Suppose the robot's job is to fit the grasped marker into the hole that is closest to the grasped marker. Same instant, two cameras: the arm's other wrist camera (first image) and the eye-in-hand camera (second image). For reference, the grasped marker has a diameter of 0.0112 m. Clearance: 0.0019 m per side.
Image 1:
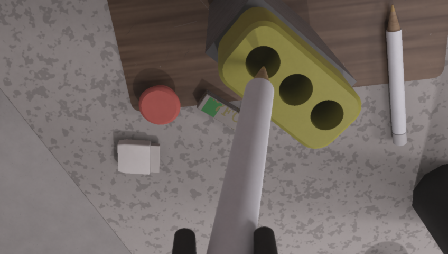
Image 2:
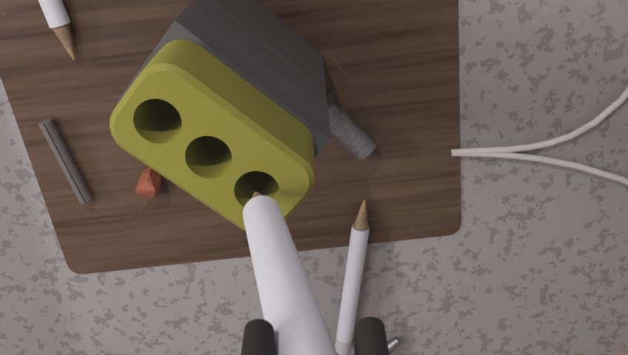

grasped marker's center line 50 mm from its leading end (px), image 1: (251, 137)
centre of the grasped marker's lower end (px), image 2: (255, 193)
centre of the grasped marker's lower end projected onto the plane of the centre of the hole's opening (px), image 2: (256, 188)
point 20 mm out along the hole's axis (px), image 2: (252, 222)
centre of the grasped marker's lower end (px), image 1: (263, 67)

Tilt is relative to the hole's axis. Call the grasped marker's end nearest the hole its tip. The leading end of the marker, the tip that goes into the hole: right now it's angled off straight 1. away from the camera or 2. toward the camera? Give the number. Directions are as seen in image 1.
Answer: 2

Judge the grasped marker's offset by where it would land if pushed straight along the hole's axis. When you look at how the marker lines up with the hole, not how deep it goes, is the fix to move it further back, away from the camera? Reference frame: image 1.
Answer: No

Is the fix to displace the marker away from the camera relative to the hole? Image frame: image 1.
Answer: No
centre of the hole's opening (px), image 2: (256, 191)
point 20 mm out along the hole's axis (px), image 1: (267, 79)
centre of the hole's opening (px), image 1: (262, 63)
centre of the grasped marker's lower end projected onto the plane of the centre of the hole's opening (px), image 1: (263, 65)

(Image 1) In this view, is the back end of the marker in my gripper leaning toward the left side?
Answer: Yes

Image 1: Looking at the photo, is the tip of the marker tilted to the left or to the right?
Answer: To the right.
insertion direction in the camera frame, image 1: [-0.01, -0.44, 0.90]
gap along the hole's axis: 3.1 mm
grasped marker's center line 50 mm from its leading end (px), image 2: (274, 255)

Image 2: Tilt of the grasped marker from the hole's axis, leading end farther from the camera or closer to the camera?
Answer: farther
